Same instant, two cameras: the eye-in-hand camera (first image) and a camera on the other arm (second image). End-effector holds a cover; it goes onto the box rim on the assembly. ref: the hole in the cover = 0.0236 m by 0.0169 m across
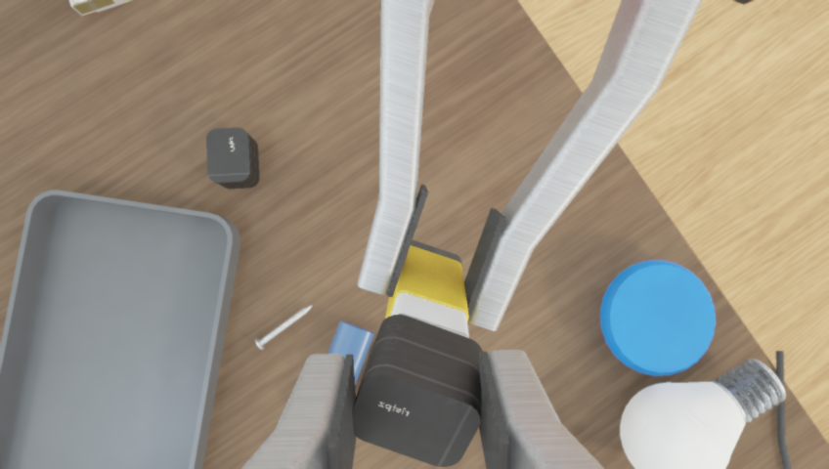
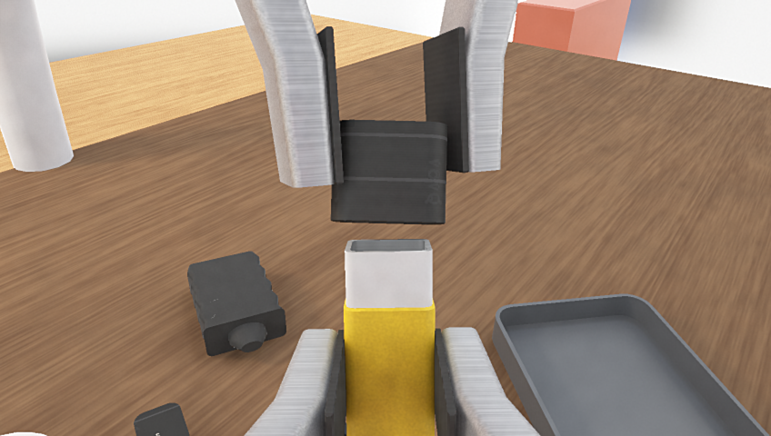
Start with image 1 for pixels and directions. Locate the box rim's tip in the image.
(425, 346)

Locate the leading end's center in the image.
(424, 356)

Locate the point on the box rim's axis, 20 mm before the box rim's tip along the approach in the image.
(424, 385)

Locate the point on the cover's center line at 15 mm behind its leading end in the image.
(418, 395)

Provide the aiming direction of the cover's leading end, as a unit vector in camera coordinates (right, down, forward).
[0.13, -0.45, 0.88]

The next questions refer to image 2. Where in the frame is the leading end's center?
(388, 223)

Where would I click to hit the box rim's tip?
(388, 245)

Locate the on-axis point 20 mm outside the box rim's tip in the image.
(387, 167)

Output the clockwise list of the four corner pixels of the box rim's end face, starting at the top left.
(348, 239), (428, 238), (432, 251), (344, 252)

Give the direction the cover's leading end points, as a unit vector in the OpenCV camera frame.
[-0.03, 1.00, -0.03]

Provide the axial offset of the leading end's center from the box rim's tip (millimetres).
5.8

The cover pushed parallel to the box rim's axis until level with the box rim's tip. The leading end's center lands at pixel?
(388, 245)

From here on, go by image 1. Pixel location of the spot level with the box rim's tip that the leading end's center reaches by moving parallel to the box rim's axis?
(425, 346)

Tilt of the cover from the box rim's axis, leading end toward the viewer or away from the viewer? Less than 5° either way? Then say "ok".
Toward

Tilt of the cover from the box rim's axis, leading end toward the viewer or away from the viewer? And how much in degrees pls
10° toward

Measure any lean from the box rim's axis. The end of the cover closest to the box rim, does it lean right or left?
It leans right.

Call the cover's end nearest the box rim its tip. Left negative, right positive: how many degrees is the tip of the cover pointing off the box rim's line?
5°

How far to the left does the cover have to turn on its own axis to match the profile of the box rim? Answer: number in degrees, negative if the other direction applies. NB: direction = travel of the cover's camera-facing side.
1

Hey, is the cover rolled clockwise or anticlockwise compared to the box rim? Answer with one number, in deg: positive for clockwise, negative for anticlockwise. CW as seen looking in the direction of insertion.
1

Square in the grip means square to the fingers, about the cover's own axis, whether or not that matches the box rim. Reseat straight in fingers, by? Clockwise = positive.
-20°

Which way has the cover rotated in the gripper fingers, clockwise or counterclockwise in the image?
Clockwise

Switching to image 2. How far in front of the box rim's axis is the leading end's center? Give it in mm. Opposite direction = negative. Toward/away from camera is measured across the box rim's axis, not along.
0.0
